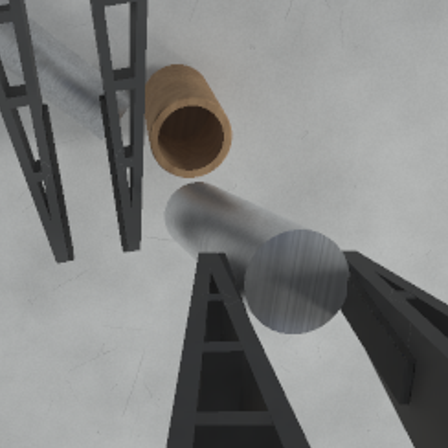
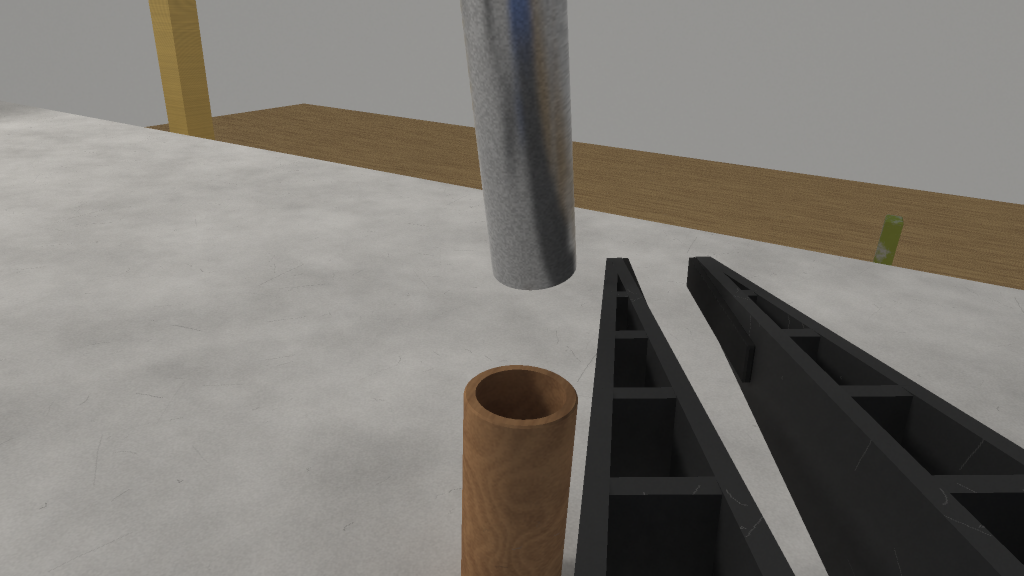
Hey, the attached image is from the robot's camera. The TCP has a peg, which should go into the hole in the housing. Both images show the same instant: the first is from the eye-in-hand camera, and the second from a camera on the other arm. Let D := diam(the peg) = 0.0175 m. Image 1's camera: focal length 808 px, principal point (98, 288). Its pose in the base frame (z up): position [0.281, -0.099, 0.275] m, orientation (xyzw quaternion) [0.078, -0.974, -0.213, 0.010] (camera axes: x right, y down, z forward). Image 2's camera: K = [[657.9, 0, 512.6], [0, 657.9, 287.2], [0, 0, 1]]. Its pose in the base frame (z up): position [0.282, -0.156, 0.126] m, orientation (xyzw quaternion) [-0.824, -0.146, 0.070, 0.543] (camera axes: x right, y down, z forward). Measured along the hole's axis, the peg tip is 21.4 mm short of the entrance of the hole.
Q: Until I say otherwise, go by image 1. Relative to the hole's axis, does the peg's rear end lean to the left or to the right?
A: right
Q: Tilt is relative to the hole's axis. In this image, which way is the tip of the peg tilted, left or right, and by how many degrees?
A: Left, 9 degrees
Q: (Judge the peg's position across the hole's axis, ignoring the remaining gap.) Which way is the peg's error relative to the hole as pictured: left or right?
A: Left
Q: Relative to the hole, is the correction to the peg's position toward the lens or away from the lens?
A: Toward the lens
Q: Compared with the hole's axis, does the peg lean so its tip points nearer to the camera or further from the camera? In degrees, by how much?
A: further, 9°
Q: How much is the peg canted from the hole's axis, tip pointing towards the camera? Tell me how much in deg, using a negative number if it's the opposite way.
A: -9
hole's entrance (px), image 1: (190, 138)
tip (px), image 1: (197, 215)
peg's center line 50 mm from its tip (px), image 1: (247, 249)
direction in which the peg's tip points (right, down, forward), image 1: [-0.08, -0.22, 0.97]
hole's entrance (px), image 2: (520, 393)
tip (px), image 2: (534, 266)
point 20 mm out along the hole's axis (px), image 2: (526, 302)
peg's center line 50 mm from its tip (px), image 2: (514, 9)
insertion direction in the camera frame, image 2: [-0.04, 0.92, 0.40]
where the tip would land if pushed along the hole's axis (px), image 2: (528, 356)
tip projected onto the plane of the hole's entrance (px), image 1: (190, 190)
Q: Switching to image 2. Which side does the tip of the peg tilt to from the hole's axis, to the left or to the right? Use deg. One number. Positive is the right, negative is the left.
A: 7
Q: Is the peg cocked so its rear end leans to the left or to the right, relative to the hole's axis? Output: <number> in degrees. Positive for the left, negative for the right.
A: 7
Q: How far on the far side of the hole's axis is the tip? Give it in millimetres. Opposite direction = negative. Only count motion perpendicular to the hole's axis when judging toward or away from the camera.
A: 14.8
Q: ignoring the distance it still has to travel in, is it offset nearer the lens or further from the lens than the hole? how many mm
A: further from the lens, 14.8 mm
